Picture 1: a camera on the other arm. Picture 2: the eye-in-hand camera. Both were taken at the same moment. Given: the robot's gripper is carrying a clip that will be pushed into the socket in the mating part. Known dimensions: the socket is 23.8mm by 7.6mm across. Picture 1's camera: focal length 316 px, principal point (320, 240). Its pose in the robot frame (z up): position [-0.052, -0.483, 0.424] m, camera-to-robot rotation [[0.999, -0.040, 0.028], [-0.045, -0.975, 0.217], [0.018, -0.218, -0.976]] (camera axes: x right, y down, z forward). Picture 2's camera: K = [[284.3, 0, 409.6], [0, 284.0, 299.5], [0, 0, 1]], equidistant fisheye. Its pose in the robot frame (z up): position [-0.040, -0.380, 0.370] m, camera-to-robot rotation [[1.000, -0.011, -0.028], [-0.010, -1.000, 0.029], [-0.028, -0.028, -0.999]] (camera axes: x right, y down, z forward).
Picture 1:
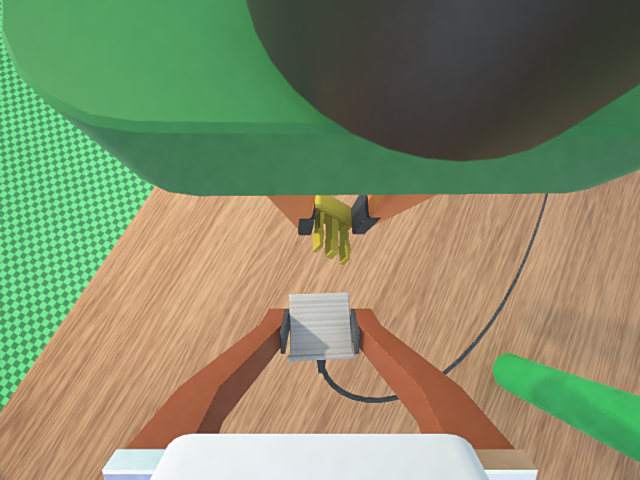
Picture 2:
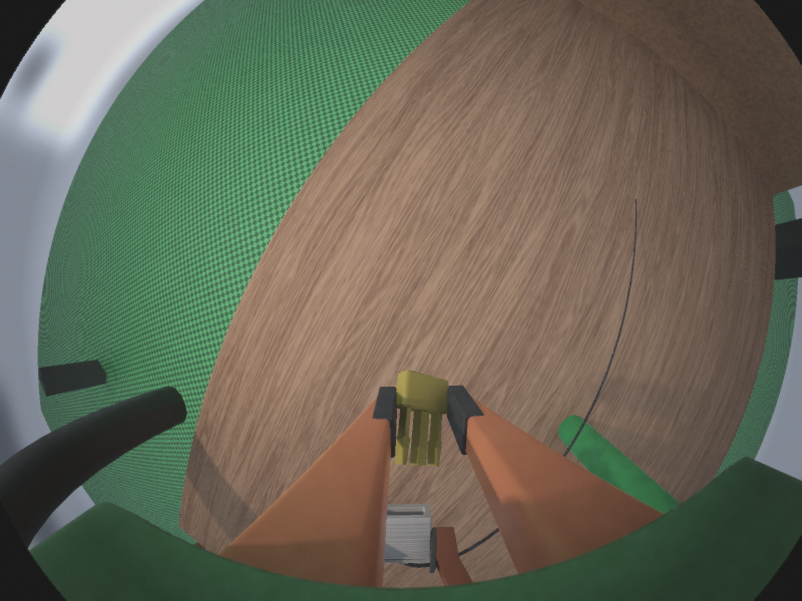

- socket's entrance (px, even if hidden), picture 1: (318, 295)
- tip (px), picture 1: (331, 255)
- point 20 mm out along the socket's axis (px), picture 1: (316, 257)
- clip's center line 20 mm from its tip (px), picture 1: (331, 229)
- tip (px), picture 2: (417, 465)
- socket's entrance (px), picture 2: (399, 510)
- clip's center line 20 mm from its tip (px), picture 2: (420, 424)
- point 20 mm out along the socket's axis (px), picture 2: (398, 476)
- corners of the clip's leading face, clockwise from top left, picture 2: (394, 463), (430, 465), (439, 466), (402, 464)
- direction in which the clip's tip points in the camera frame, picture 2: [-0.08, 0.85, -0.53]
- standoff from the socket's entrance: 22.8 mm
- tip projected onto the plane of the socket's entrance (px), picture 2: (417, 504)
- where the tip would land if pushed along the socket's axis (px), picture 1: (334, 296)
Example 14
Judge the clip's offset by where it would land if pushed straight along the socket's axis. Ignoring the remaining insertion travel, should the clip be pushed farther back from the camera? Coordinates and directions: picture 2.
No.
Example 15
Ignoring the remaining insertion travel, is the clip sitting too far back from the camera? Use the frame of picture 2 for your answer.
Yes.
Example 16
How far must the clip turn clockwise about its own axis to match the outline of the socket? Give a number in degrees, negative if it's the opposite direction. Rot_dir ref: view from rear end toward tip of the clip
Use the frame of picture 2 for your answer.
+31
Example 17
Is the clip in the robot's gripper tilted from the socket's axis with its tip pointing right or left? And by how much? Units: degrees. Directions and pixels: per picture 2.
5 deg left
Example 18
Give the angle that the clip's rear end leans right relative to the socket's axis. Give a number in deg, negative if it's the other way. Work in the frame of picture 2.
+5
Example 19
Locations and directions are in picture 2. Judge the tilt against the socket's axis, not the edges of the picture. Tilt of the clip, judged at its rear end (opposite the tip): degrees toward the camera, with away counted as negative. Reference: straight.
-23°
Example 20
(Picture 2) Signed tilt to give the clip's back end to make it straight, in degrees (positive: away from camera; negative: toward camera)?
-23°
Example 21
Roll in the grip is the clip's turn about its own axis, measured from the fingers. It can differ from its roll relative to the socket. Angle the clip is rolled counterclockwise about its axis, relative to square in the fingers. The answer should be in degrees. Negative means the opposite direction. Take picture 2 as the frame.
+32
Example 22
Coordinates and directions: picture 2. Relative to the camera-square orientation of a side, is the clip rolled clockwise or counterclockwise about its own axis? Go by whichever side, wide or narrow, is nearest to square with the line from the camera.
counterclockwise
